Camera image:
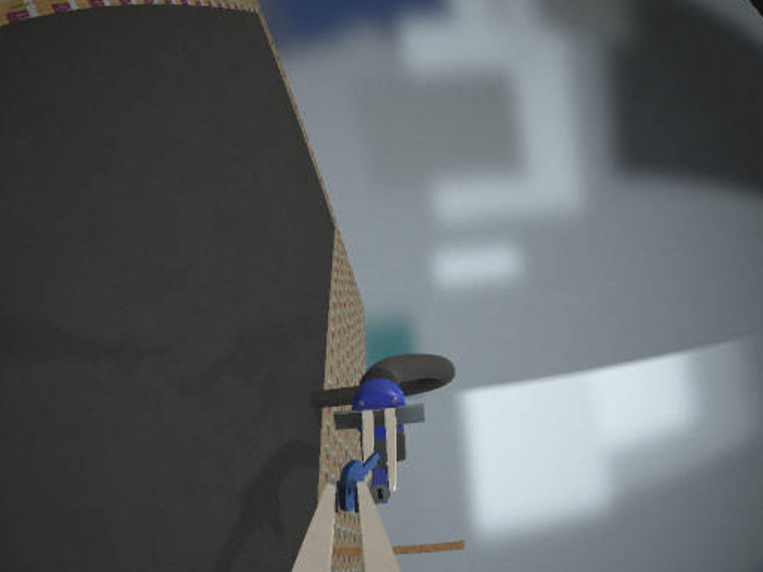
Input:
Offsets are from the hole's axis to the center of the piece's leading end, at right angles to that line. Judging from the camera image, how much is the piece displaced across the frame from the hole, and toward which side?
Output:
3.5 mm toward the left
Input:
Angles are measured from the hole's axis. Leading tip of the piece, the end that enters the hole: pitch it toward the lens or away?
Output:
Away
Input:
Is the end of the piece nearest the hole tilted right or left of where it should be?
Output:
right
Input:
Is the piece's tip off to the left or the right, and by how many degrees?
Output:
The right, 14.9°
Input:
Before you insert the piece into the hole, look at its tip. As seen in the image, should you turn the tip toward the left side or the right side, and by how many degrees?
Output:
The left side, 14.9 degrees
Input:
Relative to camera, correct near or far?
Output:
Far
